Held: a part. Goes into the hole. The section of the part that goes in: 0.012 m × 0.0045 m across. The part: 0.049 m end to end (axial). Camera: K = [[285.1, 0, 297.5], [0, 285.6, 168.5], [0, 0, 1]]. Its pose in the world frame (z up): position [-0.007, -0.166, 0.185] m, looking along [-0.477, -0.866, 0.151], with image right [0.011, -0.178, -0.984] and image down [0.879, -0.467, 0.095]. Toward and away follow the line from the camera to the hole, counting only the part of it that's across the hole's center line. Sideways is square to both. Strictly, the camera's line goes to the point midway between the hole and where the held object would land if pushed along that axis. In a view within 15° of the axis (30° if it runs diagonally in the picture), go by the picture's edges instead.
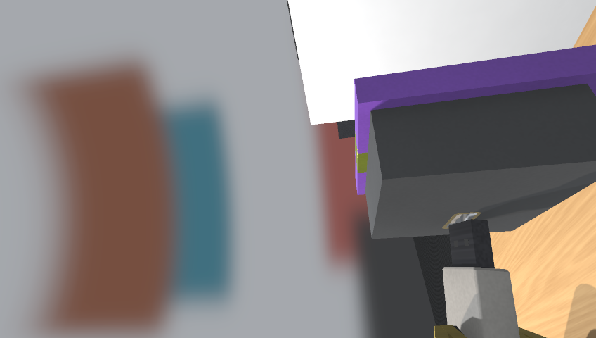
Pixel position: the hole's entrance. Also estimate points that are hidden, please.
[460, 220]
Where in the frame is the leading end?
[466, 222]
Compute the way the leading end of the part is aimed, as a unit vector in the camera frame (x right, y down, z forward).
[0.07, -0.94, 0.32]
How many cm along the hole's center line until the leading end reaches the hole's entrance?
0.1 cm
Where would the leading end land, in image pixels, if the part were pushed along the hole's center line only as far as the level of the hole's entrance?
[465, 218]
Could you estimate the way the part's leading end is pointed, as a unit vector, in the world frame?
[-0.98, 0.15, -0.11]
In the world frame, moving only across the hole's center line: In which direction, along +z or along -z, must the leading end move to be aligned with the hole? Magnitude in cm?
0.1 cm +z
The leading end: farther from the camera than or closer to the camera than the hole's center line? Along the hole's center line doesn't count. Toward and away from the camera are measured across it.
Closer
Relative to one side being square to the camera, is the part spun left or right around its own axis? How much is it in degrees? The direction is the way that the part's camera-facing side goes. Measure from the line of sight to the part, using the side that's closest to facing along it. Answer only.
30° right
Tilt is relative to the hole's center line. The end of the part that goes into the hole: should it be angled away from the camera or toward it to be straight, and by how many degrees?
Away from the camera, 6°
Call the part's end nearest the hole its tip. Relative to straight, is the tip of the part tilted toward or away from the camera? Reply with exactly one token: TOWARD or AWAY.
TOWARD
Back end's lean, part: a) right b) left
b
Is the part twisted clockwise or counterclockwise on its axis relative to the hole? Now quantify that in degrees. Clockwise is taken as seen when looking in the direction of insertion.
11° clockwise
